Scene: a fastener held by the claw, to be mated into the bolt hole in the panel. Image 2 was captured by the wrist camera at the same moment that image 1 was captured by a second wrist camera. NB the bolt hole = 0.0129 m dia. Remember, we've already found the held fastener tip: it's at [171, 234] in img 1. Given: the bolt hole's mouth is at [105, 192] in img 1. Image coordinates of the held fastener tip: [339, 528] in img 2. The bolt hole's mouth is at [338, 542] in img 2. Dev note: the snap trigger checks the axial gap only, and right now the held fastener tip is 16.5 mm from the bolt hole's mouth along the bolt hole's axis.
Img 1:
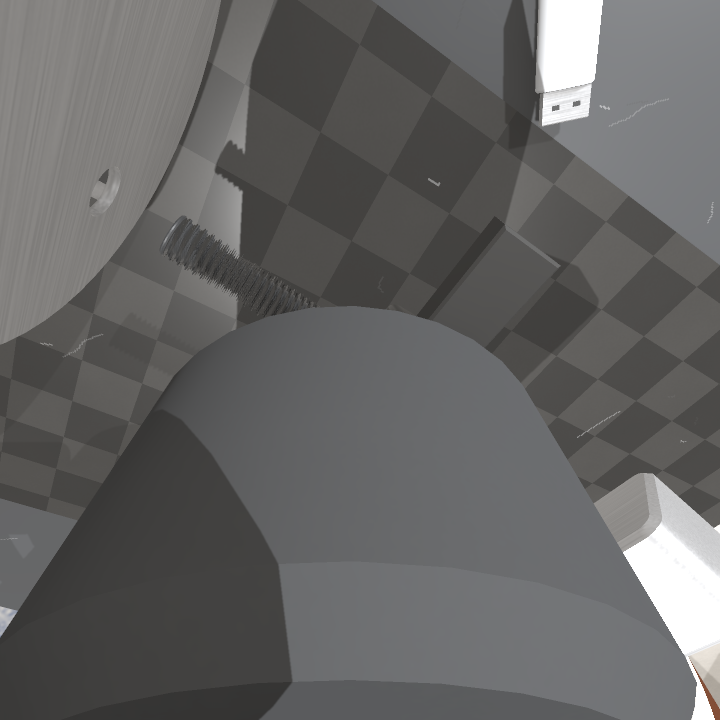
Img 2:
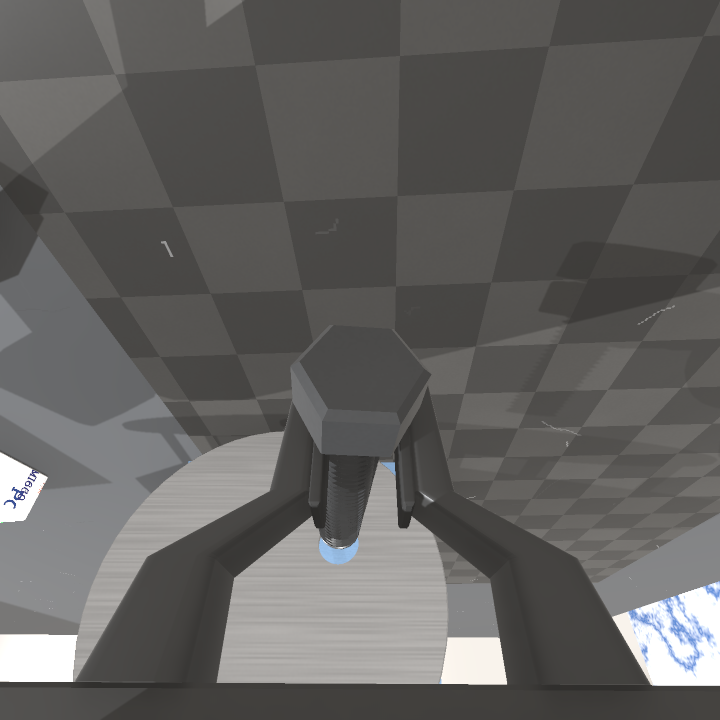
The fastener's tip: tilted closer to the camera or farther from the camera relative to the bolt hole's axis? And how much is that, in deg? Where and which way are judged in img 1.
closer, 3°
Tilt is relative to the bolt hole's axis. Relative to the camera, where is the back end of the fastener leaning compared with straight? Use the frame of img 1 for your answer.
Away from the camera
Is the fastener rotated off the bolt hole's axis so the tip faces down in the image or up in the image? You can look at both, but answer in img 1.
up
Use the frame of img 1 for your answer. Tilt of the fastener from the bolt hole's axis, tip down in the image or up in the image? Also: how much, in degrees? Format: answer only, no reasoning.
up, 5°
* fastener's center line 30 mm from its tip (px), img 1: [275, 301]
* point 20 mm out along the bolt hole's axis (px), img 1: [187, 237]
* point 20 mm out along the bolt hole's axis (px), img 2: [335, 520]
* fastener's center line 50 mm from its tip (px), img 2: [351, 440]
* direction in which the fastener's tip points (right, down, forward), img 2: [-0.09, 0.65, 0.75]
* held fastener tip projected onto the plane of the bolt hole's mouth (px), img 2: [341, 545]
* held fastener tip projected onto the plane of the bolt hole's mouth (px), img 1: [102, 196]
